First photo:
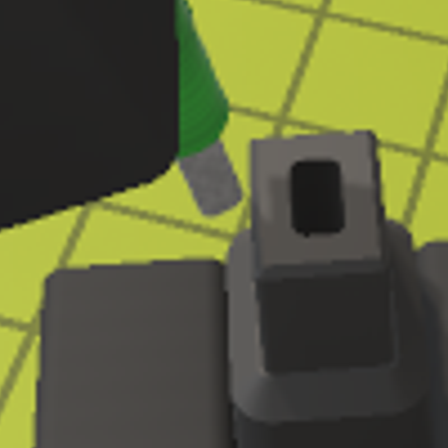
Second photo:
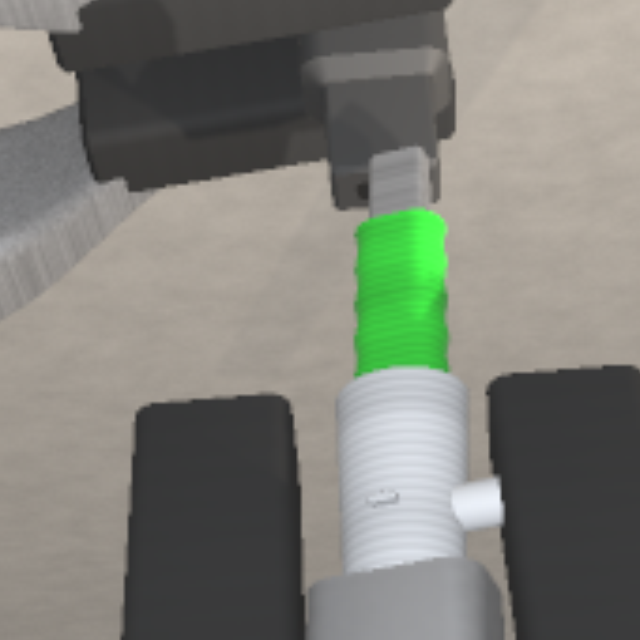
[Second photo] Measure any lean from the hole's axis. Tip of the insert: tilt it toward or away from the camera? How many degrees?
Toward, 11°
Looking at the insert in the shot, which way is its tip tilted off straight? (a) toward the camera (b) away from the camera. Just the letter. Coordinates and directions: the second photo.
b
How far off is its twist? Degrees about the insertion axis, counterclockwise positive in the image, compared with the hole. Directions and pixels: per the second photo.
+18
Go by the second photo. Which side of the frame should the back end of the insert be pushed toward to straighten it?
Right
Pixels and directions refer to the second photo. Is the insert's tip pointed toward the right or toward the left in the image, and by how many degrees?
Toward the right, 4°
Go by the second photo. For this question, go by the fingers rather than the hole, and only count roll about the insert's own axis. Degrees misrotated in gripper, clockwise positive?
-18°
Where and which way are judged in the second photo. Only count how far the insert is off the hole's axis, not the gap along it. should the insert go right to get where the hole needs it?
no
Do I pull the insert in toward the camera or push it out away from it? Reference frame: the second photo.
Push it out away from the camera, 4.4 mm.
